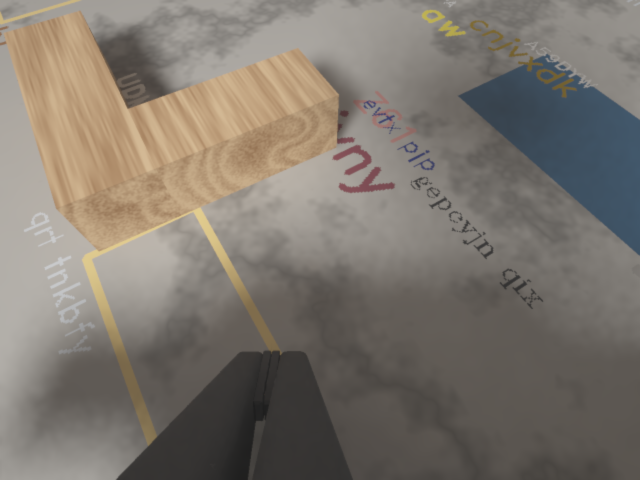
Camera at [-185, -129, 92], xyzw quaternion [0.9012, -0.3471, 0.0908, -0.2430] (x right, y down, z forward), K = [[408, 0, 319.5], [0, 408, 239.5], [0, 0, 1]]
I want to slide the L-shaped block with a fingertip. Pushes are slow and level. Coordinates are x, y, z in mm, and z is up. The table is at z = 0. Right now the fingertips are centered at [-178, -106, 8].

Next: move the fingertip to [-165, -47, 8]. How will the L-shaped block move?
It slides along with almost no turn.
